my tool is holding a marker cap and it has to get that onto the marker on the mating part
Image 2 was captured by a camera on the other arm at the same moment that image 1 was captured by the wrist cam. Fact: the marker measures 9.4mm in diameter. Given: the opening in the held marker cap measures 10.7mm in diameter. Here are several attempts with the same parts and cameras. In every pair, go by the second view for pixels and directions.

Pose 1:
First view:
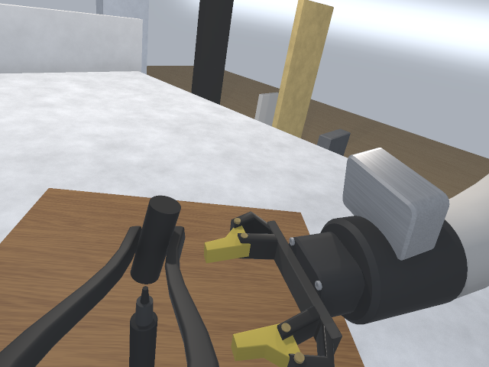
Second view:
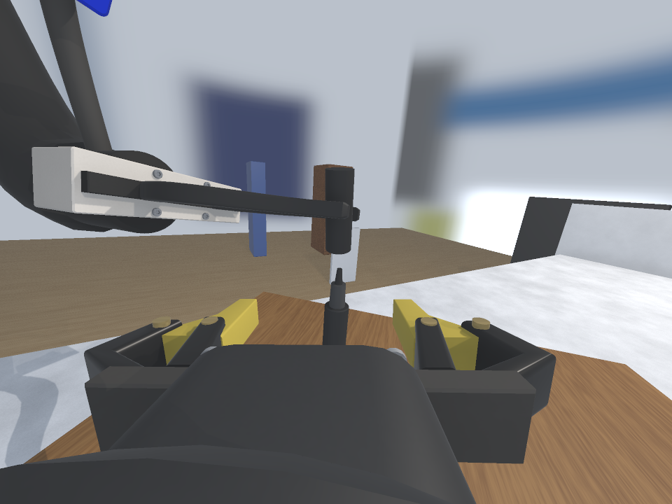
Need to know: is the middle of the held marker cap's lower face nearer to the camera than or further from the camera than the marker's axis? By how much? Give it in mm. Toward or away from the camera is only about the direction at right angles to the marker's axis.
further, 0.7 mm
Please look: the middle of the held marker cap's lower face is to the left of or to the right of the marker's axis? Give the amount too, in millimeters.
left, 1.5 mm
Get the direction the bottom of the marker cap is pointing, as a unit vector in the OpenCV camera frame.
[-0.01, 0.90, 0.43]

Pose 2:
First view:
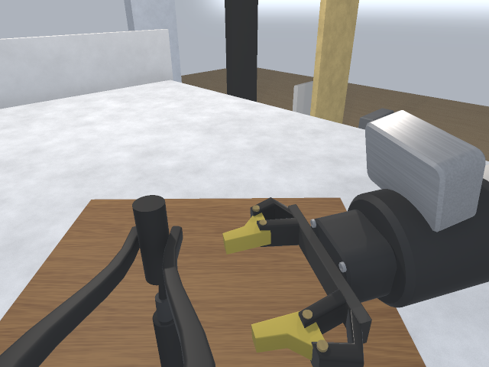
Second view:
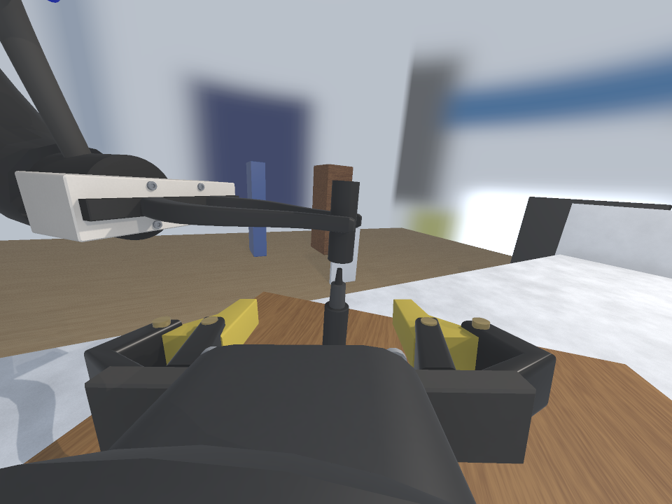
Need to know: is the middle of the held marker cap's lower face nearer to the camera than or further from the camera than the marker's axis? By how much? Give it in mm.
0.0 mm
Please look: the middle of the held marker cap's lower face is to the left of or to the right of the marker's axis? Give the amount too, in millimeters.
0.0 mm
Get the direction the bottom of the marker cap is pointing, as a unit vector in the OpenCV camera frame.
[-0.07, 0.96, 0.27]

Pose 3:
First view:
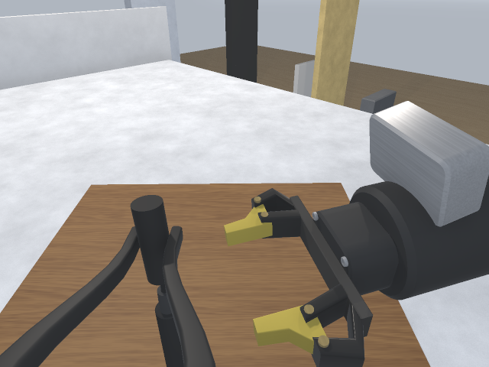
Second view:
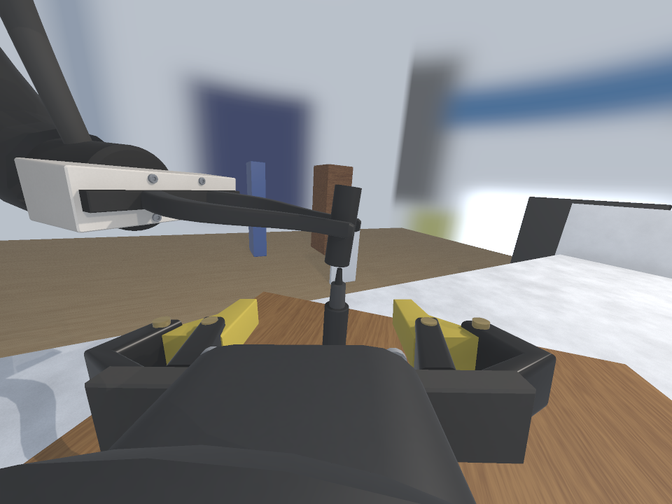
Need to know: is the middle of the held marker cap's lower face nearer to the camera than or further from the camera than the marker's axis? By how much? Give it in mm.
further, 0.3 mm
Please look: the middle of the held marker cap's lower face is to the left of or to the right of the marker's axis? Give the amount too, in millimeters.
left, 1.8 mm
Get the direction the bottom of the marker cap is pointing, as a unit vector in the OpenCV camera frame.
[-0.14, 0.96, 0.25]

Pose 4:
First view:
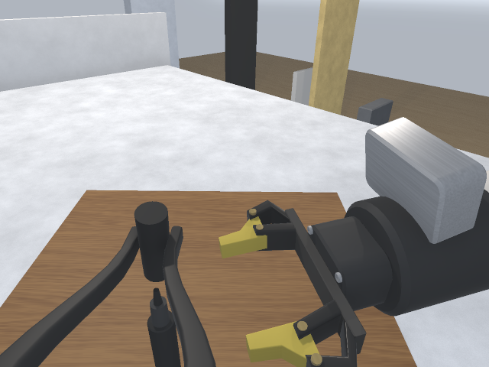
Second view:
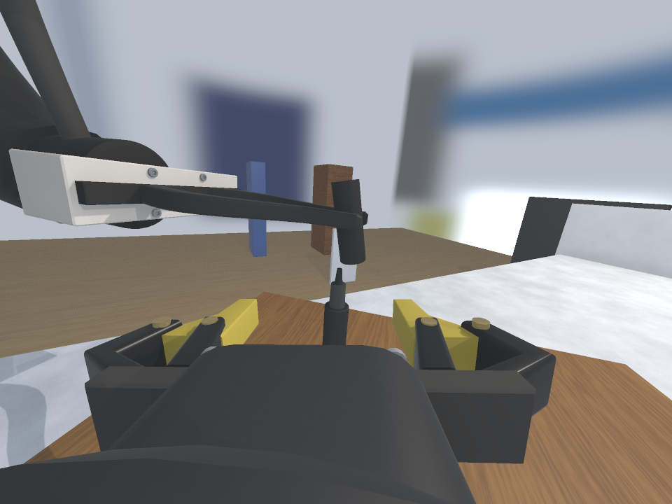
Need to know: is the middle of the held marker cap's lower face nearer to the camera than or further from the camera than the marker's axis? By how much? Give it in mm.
nearer, 1.6 mm
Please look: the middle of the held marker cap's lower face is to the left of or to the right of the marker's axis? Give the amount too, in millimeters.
right, 7.0 mm
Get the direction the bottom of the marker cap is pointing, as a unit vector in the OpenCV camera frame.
[0.12, 0.95, 0.29]

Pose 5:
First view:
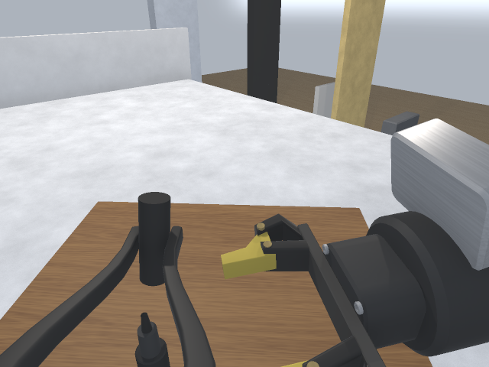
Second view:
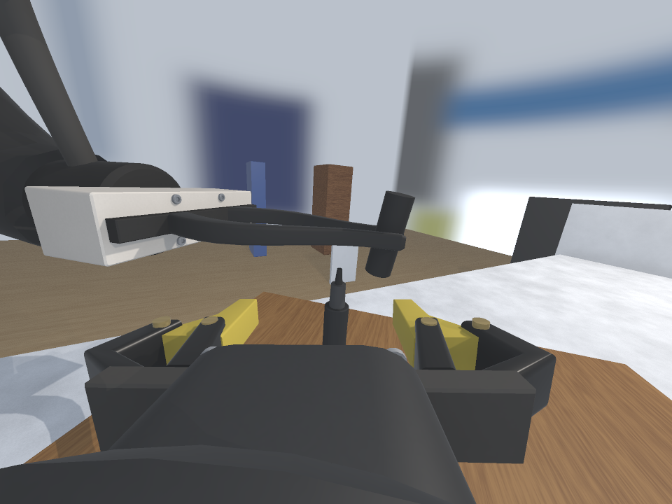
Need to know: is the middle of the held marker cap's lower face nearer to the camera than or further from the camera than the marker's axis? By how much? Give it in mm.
nearer, 2.0 mm
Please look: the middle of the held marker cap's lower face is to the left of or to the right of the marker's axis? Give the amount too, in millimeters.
right, 21.0 mm
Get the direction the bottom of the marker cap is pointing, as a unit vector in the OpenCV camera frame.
[-0.19, 0.91, 0.38]
